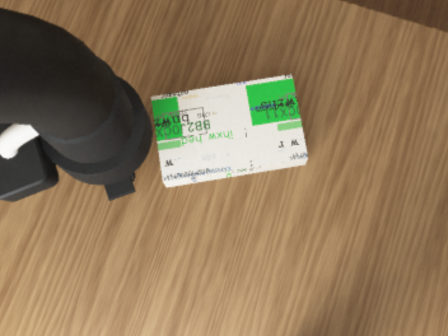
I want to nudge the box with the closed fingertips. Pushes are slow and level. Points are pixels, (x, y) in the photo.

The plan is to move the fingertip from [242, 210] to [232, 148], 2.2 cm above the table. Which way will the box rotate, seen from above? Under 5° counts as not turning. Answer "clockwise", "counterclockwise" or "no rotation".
no rotation

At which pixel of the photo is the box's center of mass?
[229, 131]

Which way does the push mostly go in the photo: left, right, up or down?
up
